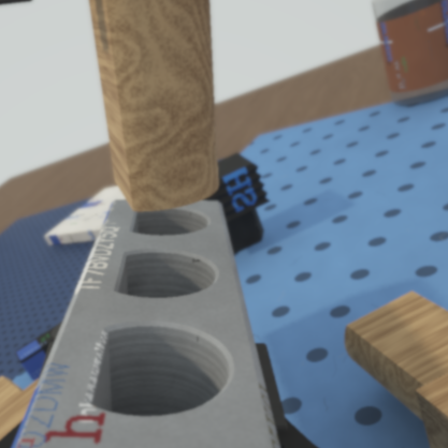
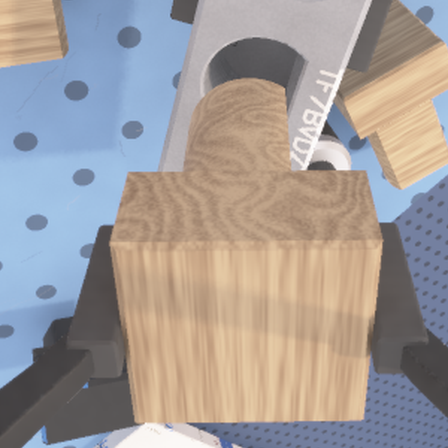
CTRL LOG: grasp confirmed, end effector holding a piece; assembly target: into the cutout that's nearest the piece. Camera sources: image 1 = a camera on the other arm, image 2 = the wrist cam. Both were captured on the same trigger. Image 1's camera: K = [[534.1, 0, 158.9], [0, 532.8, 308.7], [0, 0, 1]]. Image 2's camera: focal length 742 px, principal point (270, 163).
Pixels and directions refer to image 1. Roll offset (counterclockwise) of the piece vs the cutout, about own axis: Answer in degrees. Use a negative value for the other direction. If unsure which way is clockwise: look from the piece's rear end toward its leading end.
+16
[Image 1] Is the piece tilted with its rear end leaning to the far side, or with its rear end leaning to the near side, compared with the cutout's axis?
near side
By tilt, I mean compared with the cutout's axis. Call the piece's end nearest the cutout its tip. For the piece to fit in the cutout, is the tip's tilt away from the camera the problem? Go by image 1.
Yes
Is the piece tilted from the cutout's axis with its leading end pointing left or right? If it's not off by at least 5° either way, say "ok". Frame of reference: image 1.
right
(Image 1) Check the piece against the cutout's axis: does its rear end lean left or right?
left
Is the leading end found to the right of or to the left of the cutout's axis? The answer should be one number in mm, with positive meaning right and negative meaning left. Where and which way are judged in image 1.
+0.1
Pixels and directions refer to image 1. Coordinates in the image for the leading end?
(157, 189)
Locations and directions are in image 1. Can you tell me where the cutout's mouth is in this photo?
(156, 270)
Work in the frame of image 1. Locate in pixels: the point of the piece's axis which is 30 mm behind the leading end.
(142, 47)
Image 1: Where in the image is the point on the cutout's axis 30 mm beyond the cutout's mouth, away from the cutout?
(157, 147)
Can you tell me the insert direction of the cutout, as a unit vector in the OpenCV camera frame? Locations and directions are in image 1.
[-0.01, 0.89, 0.46]
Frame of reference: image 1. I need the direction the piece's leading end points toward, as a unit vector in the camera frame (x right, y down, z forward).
[0.10, 0.86, 0.50]
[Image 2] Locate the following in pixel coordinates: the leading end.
(249, 132)
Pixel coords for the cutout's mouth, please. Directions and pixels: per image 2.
(259, 91)
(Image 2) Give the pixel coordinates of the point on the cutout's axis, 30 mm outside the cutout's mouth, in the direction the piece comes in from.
(244, 155)
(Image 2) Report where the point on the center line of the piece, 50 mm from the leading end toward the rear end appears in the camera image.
(248, 273)
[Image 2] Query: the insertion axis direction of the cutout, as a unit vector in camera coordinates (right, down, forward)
[0.10, -0.55, 0.83]
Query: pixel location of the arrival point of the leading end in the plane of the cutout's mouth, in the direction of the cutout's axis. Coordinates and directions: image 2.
(259, 91)
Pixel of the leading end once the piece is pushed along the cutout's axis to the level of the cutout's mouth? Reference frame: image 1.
(157, 270)
